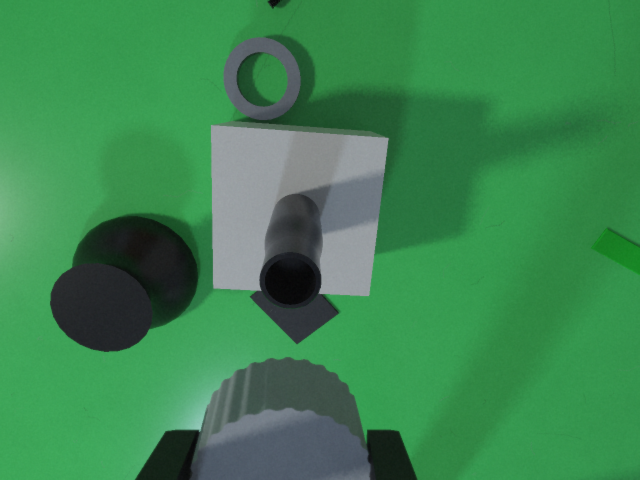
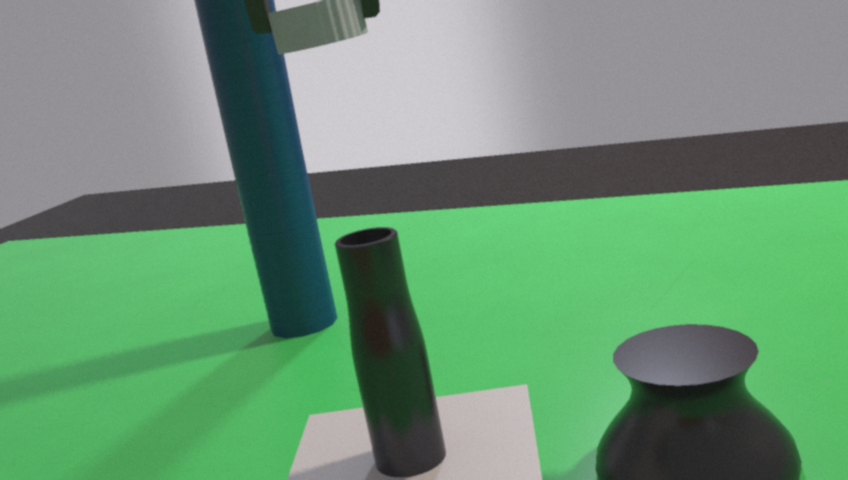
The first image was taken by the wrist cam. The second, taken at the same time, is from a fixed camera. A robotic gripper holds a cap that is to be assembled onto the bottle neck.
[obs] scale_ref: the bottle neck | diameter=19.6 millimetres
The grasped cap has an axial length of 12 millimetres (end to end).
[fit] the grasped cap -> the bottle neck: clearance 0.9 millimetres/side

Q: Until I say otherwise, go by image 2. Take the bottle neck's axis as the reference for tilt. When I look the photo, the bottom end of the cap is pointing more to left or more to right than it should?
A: right
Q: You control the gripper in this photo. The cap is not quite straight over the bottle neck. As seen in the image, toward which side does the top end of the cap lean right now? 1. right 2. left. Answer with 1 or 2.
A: 2
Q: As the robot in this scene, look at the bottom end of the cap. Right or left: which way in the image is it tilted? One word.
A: right
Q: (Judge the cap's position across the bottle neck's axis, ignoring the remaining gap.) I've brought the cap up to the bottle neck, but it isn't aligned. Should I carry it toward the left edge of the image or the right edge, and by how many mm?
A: The right edge, 0.8 mm
